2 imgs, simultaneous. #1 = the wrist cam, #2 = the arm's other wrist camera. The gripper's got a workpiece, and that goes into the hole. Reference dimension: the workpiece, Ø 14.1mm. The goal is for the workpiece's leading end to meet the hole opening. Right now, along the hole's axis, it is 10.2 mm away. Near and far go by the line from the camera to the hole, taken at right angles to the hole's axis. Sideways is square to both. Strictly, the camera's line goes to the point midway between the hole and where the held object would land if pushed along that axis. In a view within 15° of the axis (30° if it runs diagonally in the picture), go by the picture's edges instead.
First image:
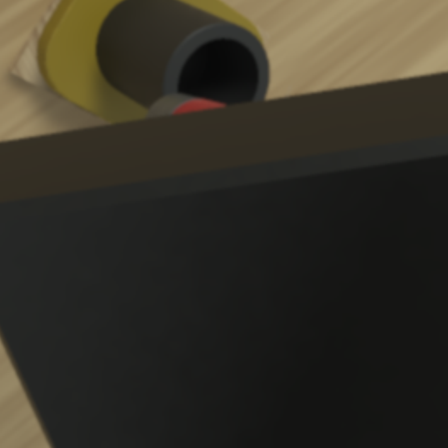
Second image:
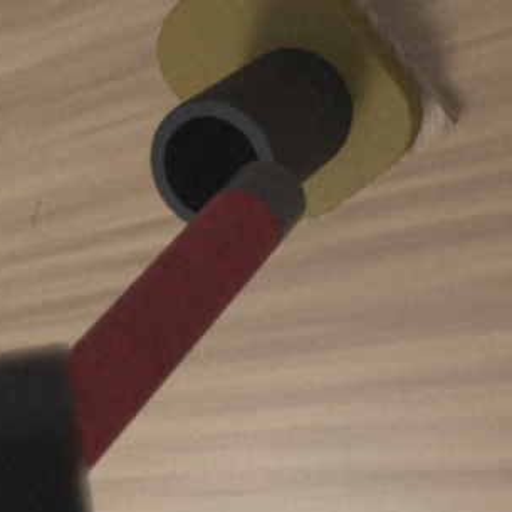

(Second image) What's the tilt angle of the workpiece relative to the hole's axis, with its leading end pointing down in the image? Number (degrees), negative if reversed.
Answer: -7
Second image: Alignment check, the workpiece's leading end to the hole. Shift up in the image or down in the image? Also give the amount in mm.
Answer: up, 10.4 mm
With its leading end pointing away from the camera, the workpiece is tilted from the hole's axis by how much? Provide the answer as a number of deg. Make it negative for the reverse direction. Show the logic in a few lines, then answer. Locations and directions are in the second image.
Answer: Leading end at x=270, y=193
50 mm back along its center line: x=126, y=356
If it were straight, that would be at x=125, y=310
The difference has a component of 29.4 px away from the camera
At about 5.01 px/mm, that's 29.4 / 5.01 = 5.9 mm
Its tail end leans asin(5.9 / 50) = 7° that way, so its leading end points towards the camera
Answer: -7
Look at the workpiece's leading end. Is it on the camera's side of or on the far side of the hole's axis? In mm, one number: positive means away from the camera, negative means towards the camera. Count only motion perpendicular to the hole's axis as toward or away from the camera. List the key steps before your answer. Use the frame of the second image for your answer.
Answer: The second image: leading end at x=270, y=193, hole at x=210, y=168
The first image: leading end at x=173, y=126, hole at x=219, y=82
Let g be the gap along the axis, d the offset away from the second image's camera, and s the offset downward in the second image
s ≈ 10.4 mm
In the second image it looks -6.0 mm out along the axis: 0.55 g + 0.83 d - 0.04 s = -6.0
In the first image it looks 12.5 mm across the axis (down is positive): -1.0 d - 0.09 s = 12.5
Solving: g = 10.1 mm, d = -13.4 mm
Answer: -13.4
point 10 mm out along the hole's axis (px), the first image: x=241, y=94
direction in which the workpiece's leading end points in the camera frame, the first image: [-0.59, -0.13, 0.80]
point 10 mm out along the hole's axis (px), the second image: x=185, y=186
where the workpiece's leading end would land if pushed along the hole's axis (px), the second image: x=294, y=174
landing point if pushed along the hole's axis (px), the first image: x=151, y=113
